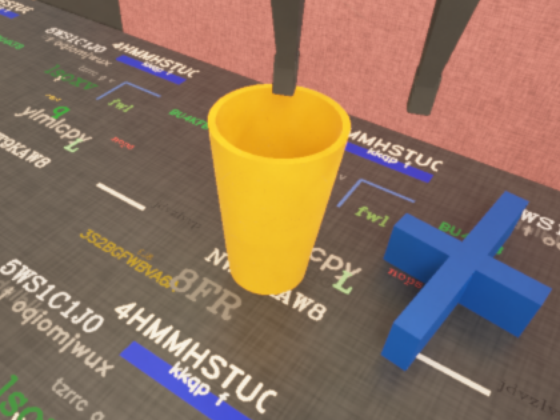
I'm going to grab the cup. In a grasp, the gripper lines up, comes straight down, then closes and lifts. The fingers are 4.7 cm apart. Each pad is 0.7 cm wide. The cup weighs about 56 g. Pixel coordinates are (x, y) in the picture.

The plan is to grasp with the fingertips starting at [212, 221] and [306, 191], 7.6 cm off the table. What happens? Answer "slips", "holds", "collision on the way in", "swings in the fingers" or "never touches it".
collision on the way in
